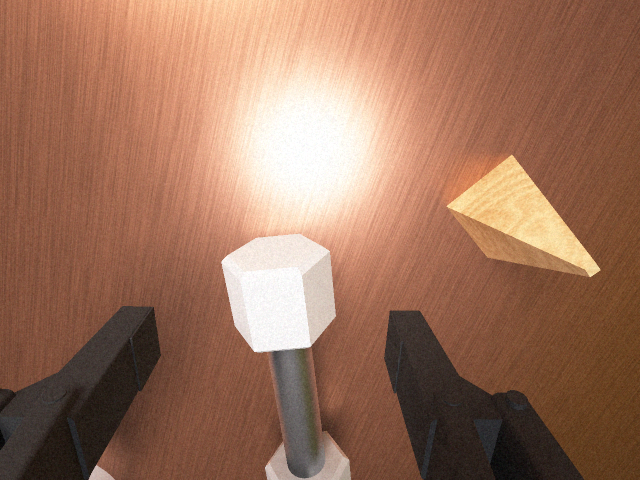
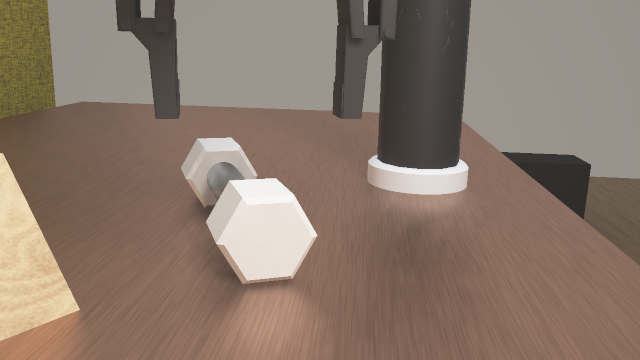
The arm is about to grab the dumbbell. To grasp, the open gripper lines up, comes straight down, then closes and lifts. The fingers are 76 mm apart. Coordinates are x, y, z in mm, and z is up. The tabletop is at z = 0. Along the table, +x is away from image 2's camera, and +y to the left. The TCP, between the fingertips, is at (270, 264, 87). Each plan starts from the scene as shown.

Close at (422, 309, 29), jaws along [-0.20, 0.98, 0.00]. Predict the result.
It slips out of the fingers as they lift.

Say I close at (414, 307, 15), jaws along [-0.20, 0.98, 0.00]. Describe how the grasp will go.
It swings in the fingers, since they grip too far from its center of mass.
